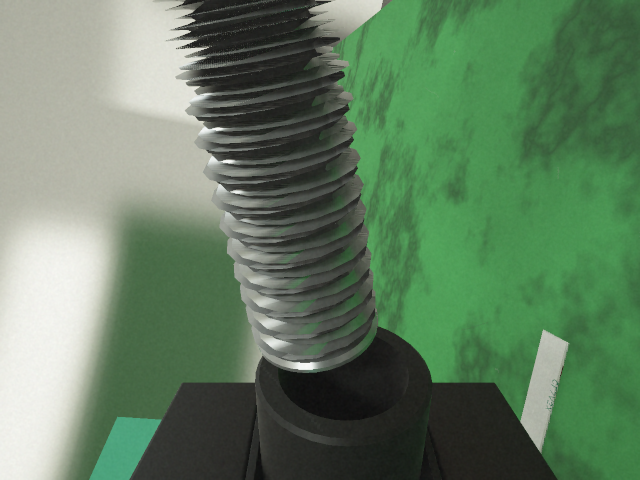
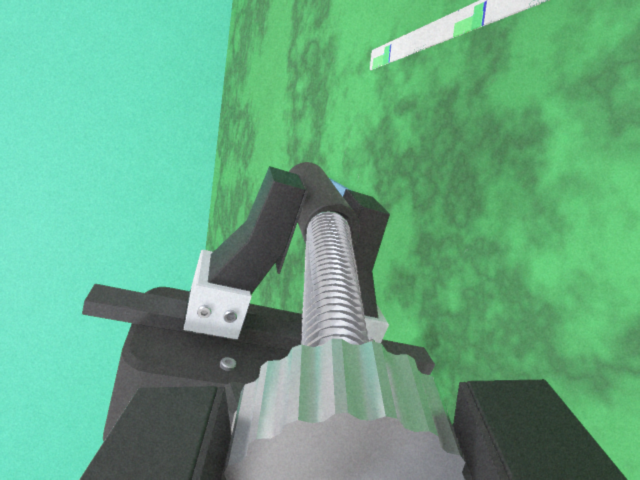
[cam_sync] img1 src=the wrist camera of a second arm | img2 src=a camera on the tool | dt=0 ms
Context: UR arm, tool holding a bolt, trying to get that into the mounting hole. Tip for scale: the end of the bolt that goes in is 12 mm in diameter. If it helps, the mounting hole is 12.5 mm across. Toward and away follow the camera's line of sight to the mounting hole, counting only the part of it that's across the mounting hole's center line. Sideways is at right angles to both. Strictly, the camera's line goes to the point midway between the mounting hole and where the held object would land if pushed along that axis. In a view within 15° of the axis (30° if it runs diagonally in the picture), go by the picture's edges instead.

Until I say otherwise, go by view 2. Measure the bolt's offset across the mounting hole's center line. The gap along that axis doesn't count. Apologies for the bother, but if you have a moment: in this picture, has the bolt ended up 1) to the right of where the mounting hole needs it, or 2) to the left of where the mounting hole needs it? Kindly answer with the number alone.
2
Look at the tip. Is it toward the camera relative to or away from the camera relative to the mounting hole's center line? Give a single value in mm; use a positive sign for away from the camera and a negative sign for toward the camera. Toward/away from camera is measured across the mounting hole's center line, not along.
-2.6
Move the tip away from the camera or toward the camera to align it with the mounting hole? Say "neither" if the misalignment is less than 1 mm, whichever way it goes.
Away
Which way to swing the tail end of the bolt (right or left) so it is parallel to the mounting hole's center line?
Right
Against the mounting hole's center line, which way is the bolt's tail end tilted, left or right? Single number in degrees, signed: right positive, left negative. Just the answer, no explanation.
-9
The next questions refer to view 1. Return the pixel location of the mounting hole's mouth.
(343, 368)
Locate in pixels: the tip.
(317, 329)
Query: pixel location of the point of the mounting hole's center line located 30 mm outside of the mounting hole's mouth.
(352, 21)
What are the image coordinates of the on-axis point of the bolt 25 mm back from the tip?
(259, 48)
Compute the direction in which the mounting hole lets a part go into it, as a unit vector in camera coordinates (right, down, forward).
[0.00, 0.91, 0.42]
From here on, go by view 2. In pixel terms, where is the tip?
(328, 230)
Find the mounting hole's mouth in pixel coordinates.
(332, 231)
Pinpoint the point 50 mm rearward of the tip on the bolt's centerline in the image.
(335, 343)
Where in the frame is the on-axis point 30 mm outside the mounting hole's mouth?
(359, 281)
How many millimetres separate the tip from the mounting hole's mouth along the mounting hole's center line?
3.7 mm
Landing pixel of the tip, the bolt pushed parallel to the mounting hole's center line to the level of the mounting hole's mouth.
(325, 225)
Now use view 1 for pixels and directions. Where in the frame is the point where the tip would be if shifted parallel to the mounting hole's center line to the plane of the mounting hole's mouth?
(317, 360)
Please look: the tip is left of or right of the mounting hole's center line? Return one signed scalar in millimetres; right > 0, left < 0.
-2.5
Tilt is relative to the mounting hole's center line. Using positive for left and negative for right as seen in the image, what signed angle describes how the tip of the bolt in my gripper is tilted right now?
-9°
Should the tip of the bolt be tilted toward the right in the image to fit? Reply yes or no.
no
